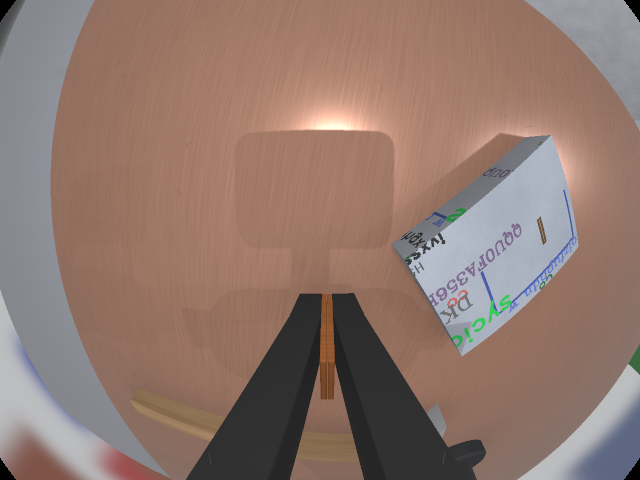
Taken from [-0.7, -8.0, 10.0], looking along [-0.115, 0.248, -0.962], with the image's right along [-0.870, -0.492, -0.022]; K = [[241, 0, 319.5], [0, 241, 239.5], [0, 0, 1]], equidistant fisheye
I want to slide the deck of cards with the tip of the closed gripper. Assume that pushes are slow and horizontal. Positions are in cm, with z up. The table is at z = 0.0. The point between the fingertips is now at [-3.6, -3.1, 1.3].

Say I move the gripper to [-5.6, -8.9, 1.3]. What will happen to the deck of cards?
It slides, and turns clockwise by about 25° (seen from above).
